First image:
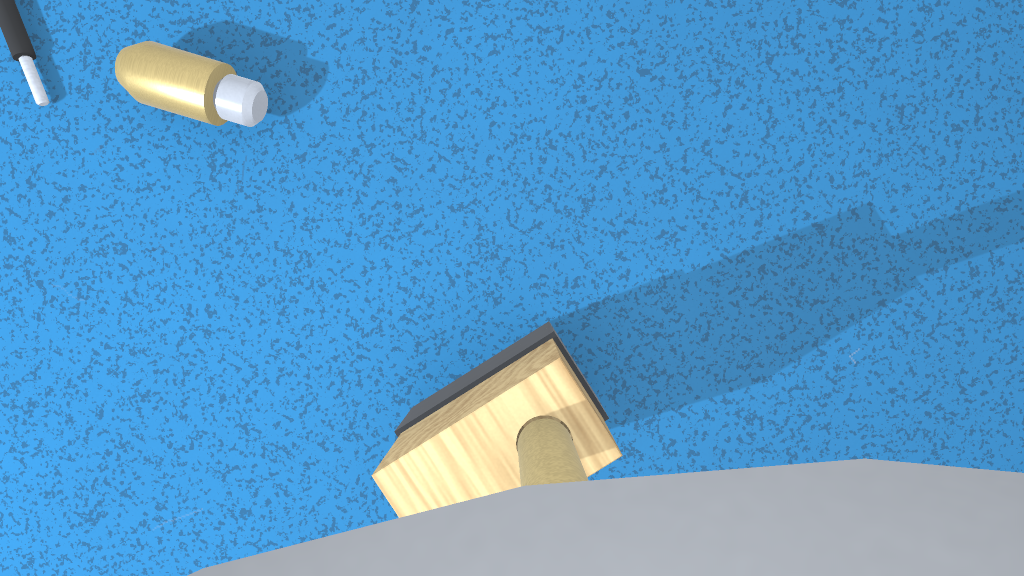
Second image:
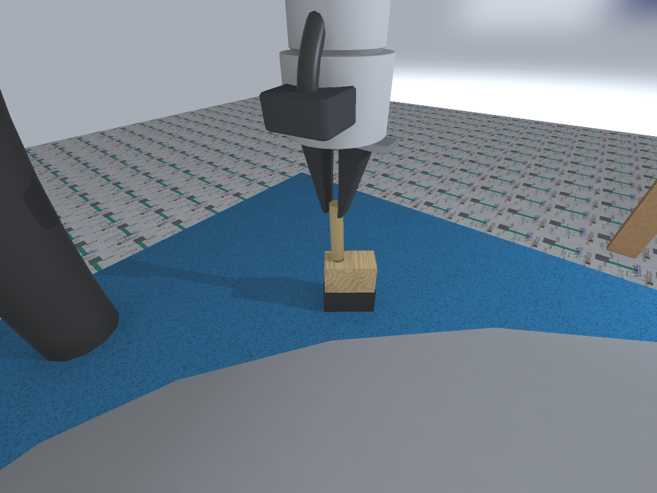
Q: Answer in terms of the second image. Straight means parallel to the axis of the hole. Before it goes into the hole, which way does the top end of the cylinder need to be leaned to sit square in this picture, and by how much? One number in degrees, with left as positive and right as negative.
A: -2°
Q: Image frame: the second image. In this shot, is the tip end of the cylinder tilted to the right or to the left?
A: It's tilted to the right.
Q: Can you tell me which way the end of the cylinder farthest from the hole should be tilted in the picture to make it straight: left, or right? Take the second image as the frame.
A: Right
